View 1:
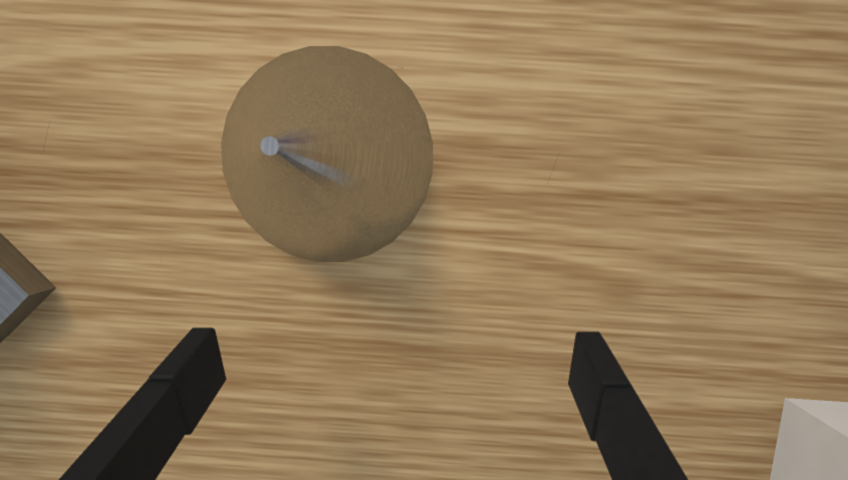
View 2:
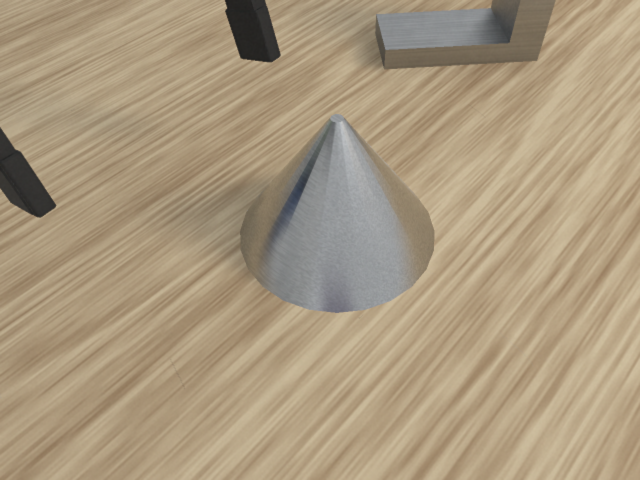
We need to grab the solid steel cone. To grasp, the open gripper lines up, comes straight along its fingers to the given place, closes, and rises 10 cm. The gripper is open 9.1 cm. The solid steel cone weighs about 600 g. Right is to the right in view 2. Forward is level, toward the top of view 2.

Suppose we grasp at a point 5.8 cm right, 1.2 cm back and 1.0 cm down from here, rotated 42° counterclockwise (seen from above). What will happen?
It slips out of the fingers as they lift.
